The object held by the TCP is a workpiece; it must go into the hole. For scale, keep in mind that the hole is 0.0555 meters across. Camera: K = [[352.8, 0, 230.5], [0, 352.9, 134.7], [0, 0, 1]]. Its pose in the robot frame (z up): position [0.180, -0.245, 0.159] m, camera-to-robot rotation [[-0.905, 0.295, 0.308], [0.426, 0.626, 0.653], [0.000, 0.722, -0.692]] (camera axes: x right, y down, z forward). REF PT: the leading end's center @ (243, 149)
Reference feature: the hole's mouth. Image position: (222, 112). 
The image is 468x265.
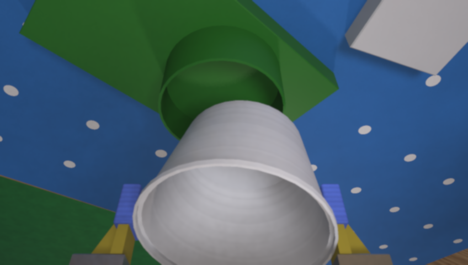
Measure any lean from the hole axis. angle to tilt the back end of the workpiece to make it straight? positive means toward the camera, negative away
-7°
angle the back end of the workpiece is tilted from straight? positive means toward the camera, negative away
+7°
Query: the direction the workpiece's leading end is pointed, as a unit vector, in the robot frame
[-0.04, 0.16, -0.99]
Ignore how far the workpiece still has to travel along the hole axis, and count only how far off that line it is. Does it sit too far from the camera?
Yes.
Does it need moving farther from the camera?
No.
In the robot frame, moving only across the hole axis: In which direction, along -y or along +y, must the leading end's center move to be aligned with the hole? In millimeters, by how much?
-y, 14 mm
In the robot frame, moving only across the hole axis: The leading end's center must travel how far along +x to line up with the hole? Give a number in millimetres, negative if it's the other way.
+4
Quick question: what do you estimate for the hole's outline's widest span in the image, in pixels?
122 px
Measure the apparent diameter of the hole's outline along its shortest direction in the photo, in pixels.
91 px
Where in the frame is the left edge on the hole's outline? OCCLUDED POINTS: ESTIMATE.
(161, 112)
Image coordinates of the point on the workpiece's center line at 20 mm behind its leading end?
(239, 181)
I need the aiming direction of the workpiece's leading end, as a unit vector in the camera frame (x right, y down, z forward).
[0.10, -0.62, 0.78]
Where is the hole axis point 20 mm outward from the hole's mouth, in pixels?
(221, 144)
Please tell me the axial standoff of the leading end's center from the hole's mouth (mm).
13 mm
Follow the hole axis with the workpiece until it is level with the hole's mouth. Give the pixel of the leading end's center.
(242, 128)
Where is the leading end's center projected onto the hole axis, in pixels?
(221, 132)
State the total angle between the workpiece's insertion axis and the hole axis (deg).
10°
